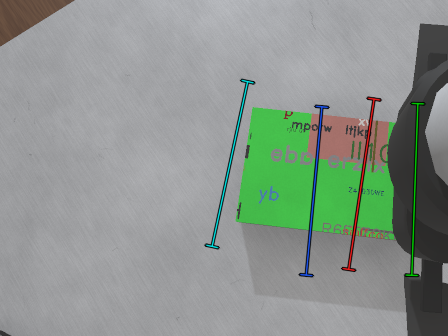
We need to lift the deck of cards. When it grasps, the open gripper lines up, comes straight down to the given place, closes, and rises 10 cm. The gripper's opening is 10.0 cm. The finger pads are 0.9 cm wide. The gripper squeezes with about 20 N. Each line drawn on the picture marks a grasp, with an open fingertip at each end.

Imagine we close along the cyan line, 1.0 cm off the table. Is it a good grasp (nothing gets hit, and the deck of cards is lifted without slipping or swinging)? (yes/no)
no
